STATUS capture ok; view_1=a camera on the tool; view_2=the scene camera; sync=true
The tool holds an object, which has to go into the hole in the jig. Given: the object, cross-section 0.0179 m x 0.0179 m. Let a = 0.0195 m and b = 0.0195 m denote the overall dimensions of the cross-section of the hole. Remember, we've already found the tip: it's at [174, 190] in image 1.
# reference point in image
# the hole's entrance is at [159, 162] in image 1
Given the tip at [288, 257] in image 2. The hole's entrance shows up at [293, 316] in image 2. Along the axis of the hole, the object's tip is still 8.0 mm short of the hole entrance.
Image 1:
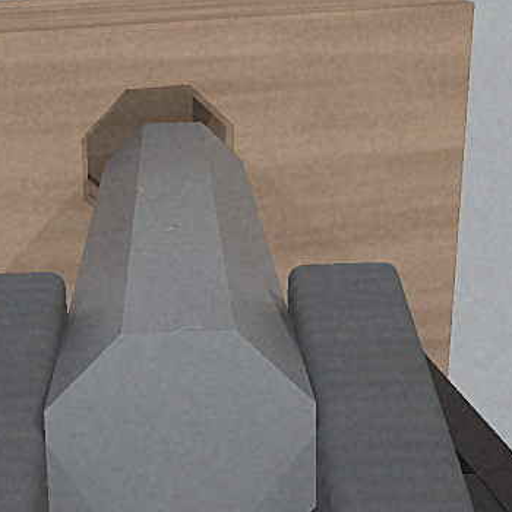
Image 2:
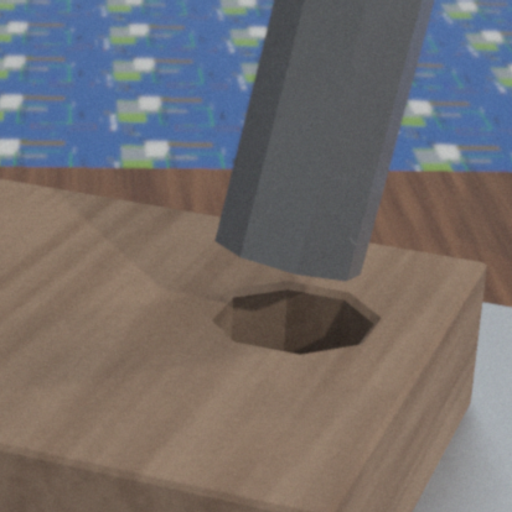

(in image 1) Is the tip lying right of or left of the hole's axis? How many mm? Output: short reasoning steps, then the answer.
Tip at [174, 190], hole at [159, 162]
Gap along the axis ≈ 8.0 mm
Pushed straight in, it lands at [159, 170]
Its miss has a component of 0.1 px right
Scale that way ≈ 7.13 px/mm
Offset = 0.1 / 7.13 = 0.0 mm
Final answer: 0.0 mm

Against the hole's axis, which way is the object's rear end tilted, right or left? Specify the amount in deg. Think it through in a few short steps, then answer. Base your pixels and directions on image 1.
Tip at [174, 190]
50 mm back along its center line: [178, 321]
If it were straight, that would be at [313, 372]
The difference has a component of 131.3 px left
At about 10.64 px/mm, that's 131.3 / 10.64 = 12.3 mm
Its rear end leans asin(12.3 / 50) = 14° that way, so its tip points right
Final answer: left, 14°

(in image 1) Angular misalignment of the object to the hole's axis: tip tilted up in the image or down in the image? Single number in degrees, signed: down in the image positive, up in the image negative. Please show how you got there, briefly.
Tip at [174, 190]
50 mm back along its center line: [178, 321]
If it were straight, that would be at [313, 372]
The difference has a component of 59.2 px up in the image
At about 9.93 px/mm, that's 59.2 / 9.93 = 6.0 mm
Its rear end leans asin(6.0 / 50) = 7° that way, so its tip points down in the image
Final answer: 7

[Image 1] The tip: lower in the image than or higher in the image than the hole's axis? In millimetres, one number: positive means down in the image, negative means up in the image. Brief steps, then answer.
Tip at [174, 190], hole at [159, 162]
Gap along the axis ≈ 8.0 mm
Pushed straight in, it lands at [159, 170]
Its miss has a component of 8.5 px down in the image
Scale that way ≈ 6.91 px/mm
Offset = 8.5 / 6.91 = 1.2 mm
Final answer: 1.2
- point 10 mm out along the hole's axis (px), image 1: [178, 186]
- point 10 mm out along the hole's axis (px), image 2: [298, 244]
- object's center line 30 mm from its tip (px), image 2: [347, 26]
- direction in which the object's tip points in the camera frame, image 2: [-0.24, 0.94, 0.25]
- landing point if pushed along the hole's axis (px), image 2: [284, 314]

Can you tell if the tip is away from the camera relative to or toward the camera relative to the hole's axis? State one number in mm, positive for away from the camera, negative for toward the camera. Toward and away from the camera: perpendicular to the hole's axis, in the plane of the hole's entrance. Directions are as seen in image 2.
0.4
